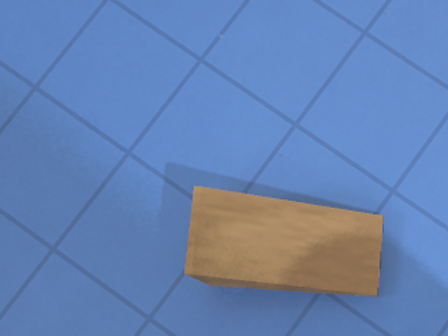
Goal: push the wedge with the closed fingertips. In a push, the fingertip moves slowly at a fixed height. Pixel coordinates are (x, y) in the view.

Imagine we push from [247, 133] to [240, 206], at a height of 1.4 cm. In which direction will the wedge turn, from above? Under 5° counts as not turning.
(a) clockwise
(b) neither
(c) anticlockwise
c
